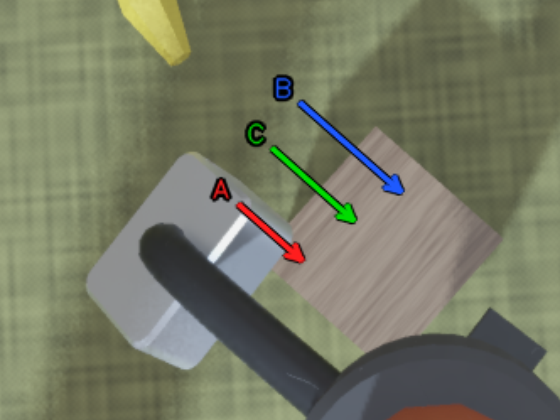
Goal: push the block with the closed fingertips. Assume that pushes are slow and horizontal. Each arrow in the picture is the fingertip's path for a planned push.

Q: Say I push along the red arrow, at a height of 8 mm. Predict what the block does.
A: It slides, and turns counterclockwise by about 10° (seen from above).
